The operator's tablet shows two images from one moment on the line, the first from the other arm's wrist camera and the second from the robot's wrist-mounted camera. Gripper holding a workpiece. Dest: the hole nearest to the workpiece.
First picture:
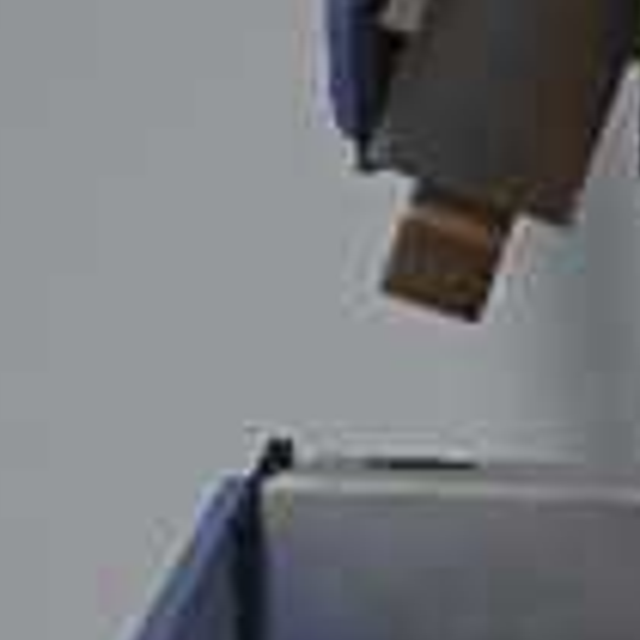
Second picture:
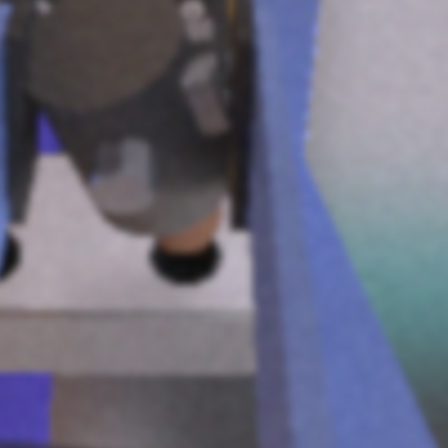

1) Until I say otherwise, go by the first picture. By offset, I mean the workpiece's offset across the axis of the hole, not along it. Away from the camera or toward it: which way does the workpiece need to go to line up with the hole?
toward
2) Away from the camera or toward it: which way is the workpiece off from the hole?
away
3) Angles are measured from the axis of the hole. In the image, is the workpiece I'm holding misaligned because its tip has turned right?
No
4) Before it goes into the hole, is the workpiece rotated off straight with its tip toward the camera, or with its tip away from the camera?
It's rotated with its tip away from the camera.
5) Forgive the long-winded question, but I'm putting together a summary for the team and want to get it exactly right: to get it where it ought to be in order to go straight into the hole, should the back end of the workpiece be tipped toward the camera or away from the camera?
Away
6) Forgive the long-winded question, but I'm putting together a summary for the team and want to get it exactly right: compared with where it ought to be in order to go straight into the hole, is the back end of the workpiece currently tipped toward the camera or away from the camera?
Toward
